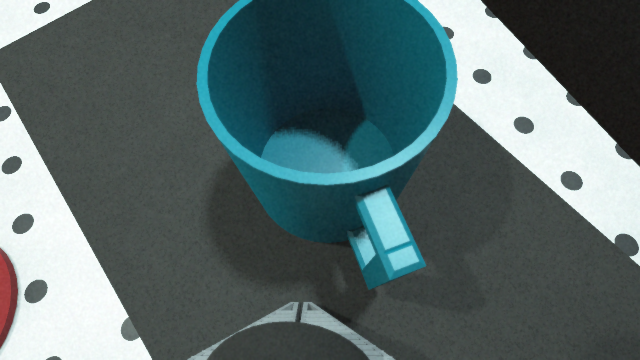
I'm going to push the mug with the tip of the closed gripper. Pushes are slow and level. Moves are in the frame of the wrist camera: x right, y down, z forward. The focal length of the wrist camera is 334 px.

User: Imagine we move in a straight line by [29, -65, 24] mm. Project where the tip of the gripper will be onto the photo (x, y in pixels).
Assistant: [354, 174]

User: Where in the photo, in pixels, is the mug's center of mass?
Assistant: [331, 149]

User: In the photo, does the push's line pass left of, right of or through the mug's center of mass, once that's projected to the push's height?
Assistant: Right of it

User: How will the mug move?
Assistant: It slides, and turns counterclockwise by about 30° (seen from above).

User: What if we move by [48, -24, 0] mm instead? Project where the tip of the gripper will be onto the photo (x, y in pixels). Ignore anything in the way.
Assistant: [400, 257]
